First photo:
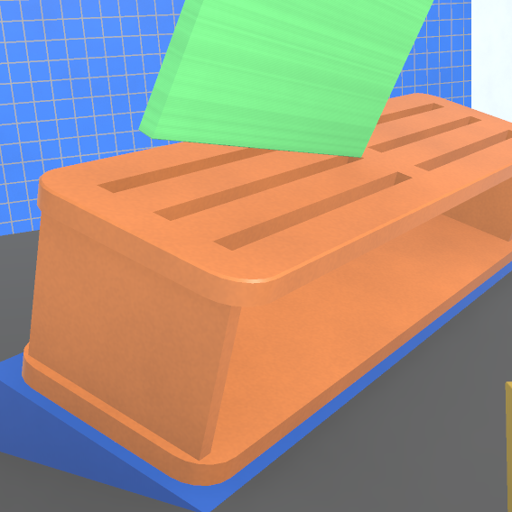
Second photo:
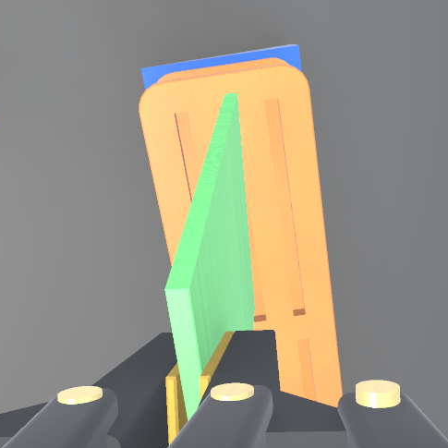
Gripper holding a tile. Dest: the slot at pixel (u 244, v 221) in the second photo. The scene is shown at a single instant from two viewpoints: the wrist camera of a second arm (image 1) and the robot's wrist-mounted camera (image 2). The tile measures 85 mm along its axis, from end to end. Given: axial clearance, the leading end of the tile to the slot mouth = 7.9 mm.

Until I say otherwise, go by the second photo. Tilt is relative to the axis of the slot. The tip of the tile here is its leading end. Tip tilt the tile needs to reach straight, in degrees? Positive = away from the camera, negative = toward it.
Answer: +10°
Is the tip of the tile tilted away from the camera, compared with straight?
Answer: No
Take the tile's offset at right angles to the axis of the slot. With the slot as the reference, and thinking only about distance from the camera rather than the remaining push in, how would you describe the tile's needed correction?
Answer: Further from the camera
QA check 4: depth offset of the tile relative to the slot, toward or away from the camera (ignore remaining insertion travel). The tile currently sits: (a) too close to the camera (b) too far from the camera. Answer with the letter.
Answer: a
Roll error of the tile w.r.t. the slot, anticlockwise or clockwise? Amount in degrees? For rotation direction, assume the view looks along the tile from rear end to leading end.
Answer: Clockwise, 4 degrees
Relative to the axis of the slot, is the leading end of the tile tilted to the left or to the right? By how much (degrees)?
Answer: Right, 6 degrees
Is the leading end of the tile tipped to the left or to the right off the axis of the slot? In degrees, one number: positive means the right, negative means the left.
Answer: 6
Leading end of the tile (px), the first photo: (269, 146)
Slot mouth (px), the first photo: (275, 180)
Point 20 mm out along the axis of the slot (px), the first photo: (297, 79)
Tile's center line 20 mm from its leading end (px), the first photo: (312, 43)
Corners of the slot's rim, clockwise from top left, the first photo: (152, 212), (349, 152), (364, 158), (170, 220)
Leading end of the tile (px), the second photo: (241, 211)
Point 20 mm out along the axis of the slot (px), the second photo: (246, 244)
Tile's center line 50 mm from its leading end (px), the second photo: (225, 324)
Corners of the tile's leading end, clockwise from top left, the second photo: (224, 93), (237, 92), (254, 307), (244, 307)
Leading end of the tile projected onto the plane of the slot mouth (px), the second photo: (240, 203)
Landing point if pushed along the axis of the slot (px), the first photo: (260, 186)
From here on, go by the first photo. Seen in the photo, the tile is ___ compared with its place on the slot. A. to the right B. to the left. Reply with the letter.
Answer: B
